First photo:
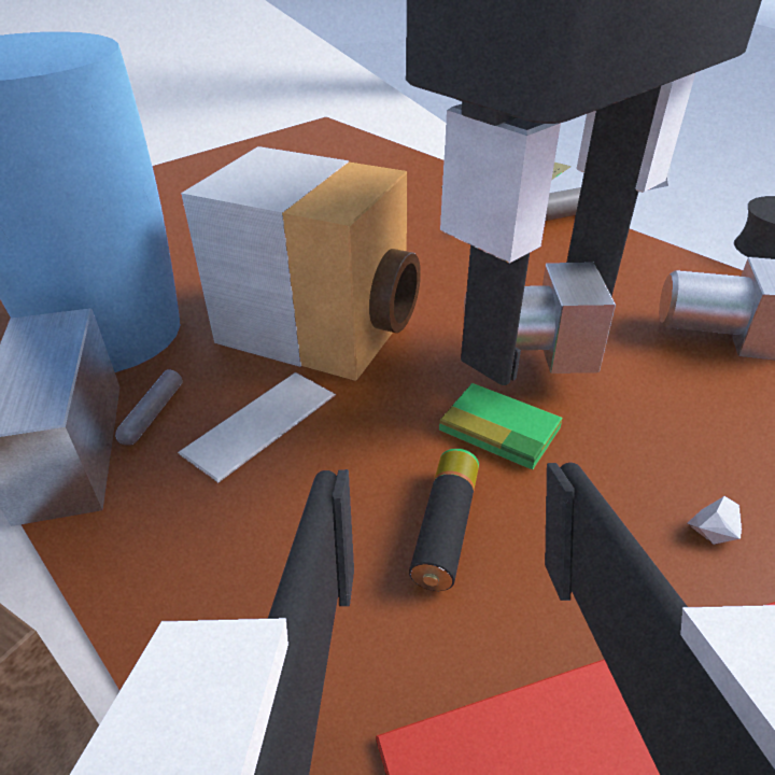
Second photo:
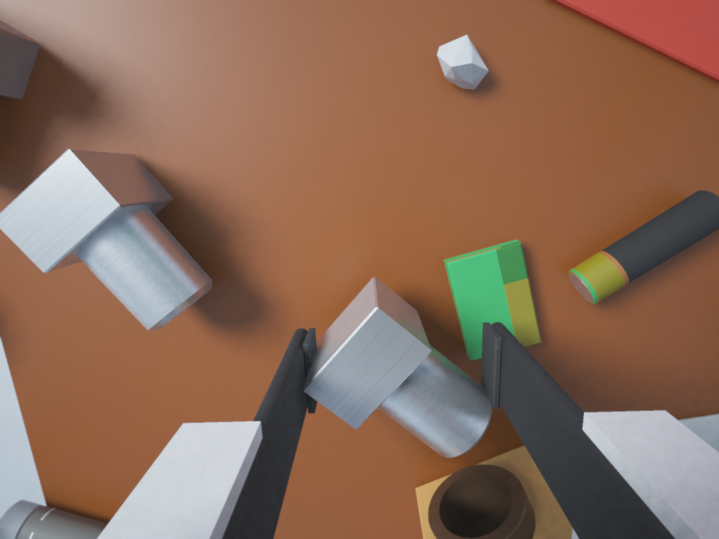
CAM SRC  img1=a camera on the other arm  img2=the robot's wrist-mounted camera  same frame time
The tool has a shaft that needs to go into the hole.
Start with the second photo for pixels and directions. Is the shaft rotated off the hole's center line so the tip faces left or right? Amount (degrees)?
Right, 24 degrees
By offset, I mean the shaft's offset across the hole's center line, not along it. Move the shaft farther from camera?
Yes
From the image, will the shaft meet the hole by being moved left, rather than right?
Yes
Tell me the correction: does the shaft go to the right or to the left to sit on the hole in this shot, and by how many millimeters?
To the left, 9.4 millimeters
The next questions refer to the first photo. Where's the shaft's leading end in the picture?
[466, 319]
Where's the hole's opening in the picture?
[405, 293]
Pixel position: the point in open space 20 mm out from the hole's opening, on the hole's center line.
[449, 303]
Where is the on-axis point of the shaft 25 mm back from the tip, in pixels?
[527, 318]
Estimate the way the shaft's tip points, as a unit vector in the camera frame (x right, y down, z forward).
[-1.00, 0.02, 0.01]
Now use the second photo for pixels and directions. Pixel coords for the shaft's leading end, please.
[466, 423]
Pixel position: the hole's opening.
[474, 503]
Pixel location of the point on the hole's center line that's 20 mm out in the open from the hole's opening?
[452, 459]
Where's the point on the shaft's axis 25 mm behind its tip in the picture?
[410, 380]
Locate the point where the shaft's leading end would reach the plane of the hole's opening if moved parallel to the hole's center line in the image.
[499, 494]
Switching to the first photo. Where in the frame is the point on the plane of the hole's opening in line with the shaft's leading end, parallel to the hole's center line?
[397, 303]
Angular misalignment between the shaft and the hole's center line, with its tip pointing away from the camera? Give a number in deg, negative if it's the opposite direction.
-20
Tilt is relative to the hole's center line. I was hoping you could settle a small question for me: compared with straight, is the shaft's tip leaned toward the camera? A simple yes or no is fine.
Yes
